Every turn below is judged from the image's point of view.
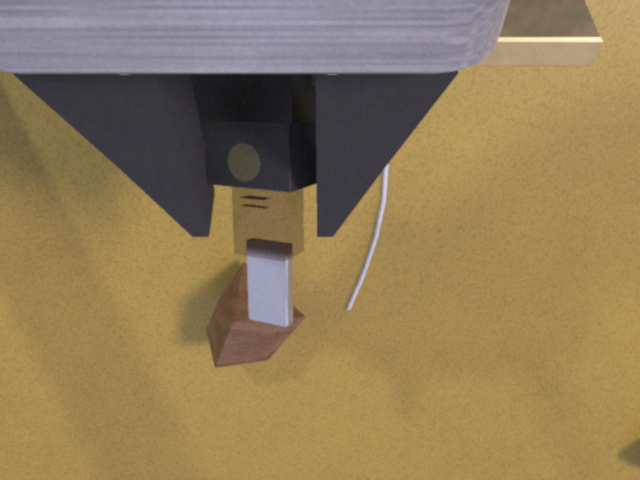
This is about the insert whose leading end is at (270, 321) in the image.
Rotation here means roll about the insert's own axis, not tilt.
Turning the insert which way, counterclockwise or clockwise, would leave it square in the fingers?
Counterclockwise
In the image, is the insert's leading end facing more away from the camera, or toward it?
Away
